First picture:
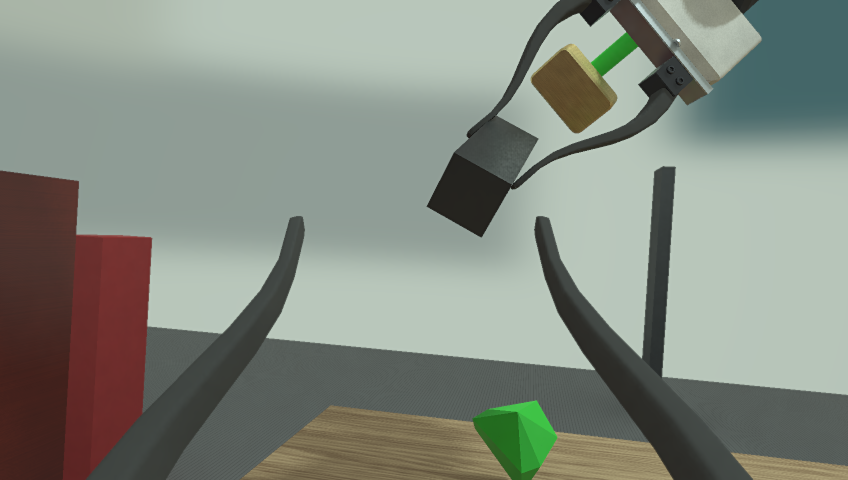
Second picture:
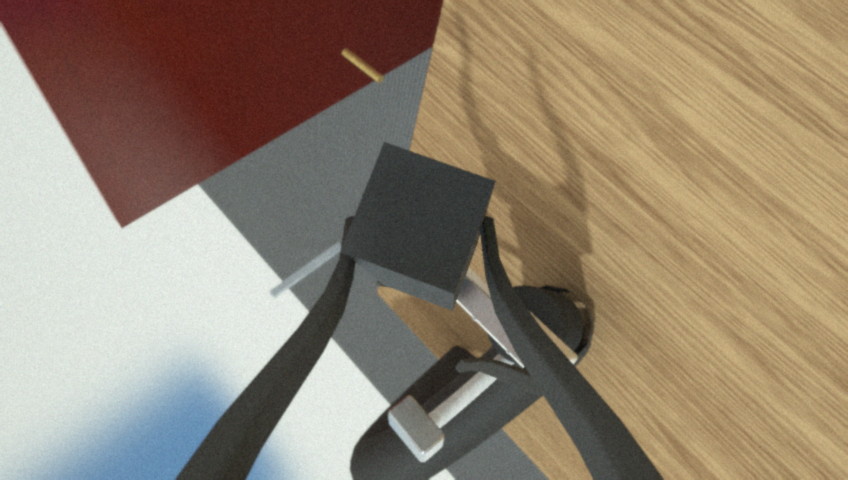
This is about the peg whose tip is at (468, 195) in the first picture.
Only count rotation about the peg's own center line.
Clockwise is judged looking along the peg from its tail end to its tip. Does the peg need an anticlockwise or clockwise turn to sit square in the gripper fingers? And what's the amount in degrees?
20.7° anticlockwise

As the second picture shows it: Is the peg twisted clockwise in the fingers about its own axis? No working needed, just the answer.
yes

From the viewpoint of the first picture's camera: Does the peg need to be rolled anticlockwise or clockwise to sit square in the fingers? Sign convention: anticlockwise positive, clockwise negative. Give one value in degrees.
-20.7
